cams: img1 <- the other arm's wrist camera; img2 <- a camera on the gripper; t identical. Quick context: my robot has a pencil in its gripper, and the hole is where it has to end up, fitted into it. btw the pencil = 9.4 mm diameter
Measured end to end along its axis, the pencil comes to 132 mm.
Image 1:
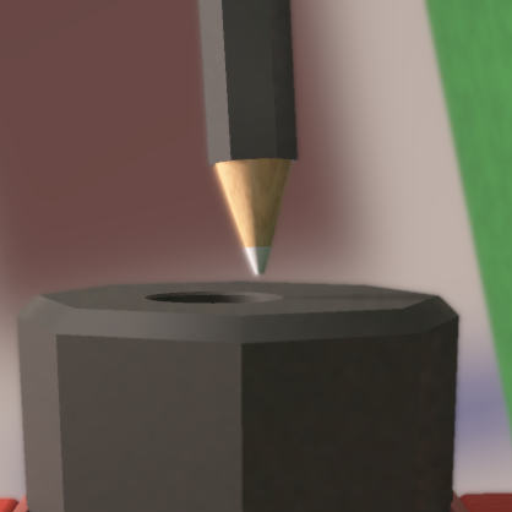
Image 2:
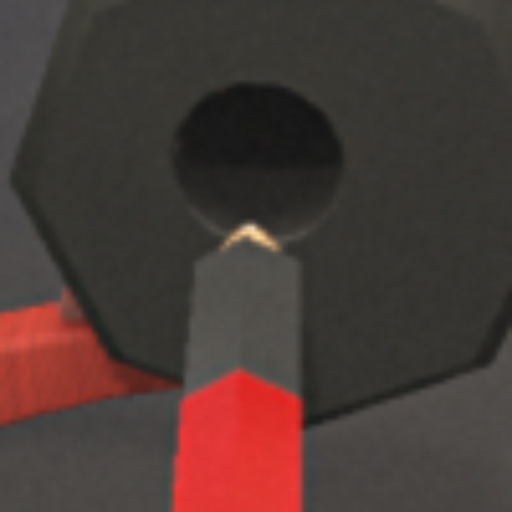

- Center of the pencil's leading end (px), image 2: (250, 230)
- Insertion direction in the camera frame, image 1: [-0.01, 0.98, 0.22]
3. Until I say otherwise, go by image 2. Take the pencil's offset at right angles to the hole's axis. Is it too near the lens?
No
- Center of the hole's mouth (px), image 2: (258, 165)
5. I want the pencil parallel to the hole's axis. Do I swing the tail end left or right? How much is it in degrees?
3° left
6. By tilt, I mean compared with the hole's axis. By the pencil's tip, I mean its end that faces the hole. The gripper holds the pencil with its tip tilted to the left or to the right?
The tip is tilted to the left.
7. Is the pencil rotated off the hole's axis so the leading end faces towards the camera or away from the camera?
Away
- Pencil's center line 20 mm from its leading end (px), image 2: (246, 334)
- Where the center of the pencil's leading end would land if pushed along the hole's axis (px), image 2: (252, 217)
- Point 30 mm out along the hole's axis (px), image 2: (229, 337)
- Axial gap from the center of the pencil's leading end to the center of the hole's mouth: 0.0025 m
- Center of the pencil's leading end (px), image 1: (259, 274)
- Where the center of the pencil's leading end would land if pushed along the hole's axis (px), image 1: (259, 297)
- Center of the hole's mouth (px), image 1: (214, 297)
